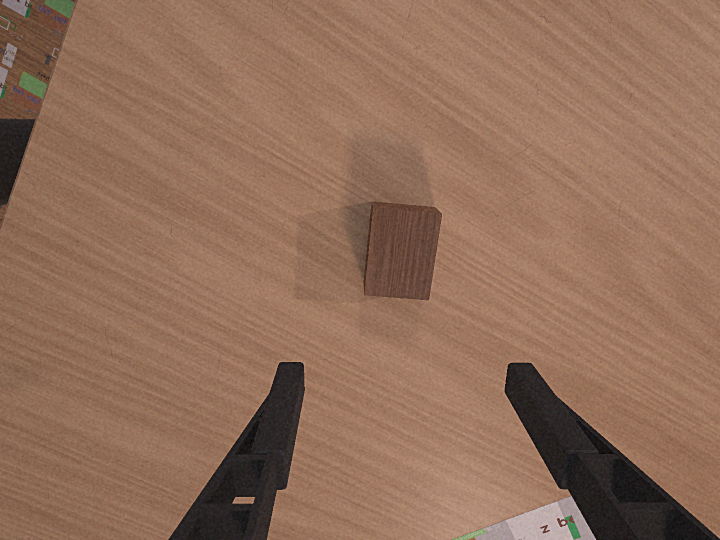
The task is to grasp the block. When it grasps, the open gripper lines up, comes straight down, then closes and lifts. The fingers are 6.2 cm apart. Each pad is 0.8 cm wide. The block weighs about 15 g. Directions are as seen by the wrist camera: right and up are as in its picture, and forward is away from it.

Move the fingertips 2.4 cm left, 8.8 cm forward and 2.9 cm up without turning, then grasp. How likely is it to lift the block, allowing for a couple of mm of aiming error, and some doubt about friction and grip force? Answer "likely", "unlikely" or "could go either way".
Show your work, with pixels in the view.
Open fingertips: [280, 278] and [401, 279]
Their height above the table: 0.5 cm
Way in: a finger hits the block at [405, 298].
Answer: unlikely
